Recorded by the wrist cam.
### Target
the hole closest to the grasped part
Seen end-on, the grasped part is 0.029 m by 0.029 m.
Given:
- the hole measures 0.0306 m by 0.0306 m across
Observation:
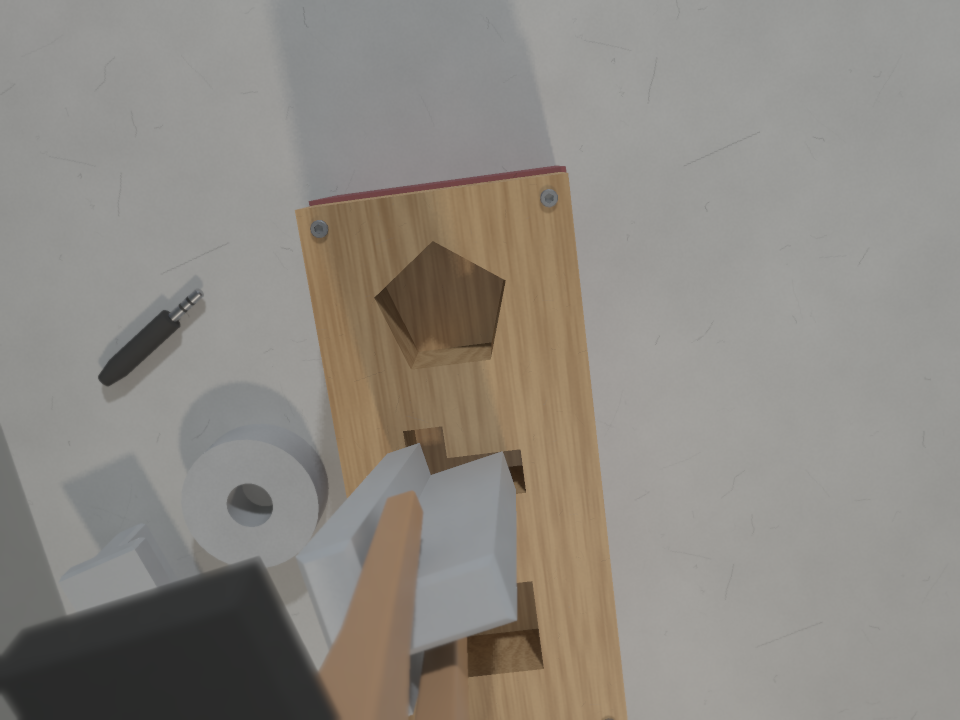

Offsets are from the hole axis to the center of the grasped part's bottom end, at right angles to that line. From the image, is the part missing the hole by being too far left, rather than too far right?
Yes
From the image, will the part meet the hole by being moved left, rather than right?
No
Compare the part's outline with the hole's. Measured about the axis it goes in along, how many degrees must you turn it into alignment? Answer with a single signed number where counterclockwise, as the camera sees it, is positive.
-12 degrees
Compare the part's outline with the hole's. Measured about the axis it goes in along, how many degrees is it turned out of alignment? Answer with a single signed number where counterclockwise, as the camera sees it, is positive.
+12 degrees
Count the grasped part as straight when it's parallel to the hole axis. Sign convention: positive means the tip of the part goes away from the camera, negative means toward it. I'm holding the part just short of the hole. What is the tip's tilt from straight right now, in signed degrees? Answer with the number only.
9
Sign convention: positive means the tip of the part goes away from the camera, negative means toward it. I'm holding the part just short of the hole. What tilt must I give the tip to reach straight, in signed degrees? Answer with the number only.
-9
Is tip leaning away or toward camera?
away
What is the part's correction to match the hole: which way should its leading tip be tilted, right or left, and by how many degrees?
Left, 2 degrees
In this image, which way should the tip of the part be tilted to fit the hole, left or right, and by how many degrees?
Left, 2 degrees
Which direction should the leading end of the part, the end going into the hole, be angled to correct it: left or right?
left
